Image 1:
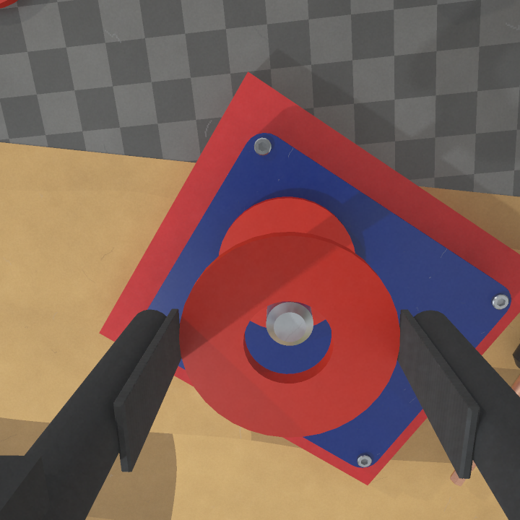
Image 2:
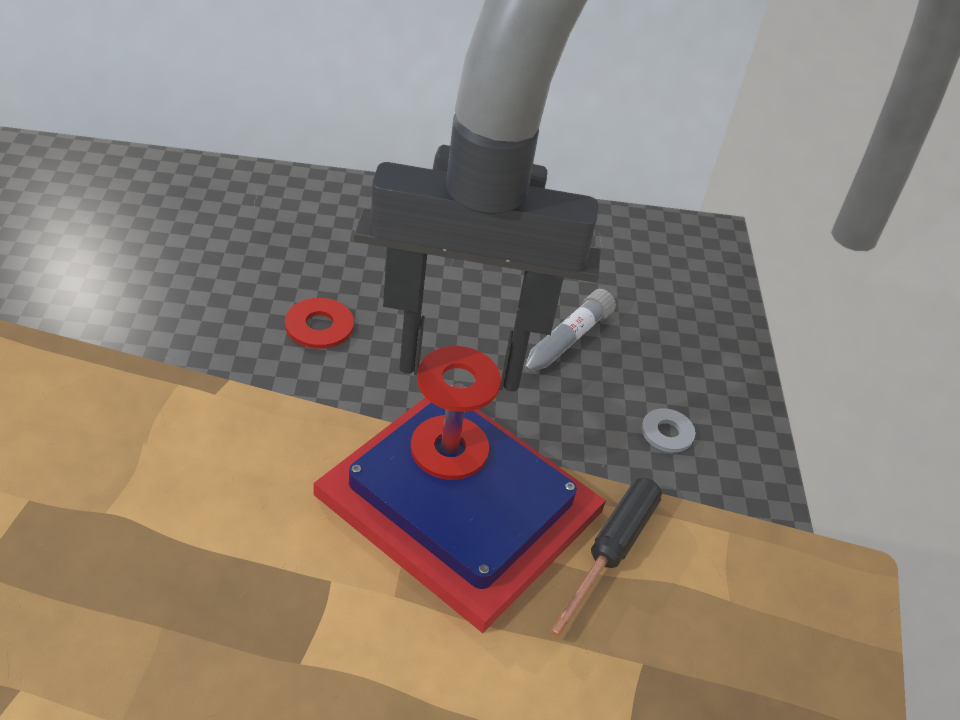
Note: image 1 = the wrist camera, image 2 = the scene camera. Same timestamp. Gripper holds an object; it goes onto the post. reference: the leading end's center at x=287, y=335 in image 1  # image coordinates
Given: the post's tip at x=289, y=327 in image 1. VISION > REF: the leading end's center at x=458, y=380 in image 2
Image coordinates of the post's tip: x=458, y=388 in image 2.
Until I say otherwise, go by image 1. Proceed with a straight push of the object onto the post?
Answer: Yes. It's lined up and straight, so slide it straight on.
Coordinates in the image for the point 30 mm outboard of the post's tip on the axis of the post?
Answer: x=293, y=391
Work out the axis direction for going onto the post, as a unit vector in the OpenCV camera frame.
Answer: [0.04, -0.28, 0.96]
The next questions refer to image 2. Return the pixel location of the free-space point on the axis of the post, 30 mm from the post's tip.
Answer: x=463, y=354
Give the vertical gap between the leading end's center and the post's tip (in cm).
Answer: 0.61 cm
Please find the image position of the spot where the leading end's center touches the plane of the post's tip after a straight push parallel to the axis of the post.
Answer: x=457, y=387
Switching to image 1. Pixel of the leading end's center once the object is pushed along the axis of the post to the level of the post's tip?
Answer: x=287, y=325
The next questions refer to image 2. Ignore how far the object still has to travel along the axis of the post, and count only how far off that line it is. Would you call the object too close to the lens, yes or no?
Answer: No
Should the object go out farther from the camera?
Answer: No
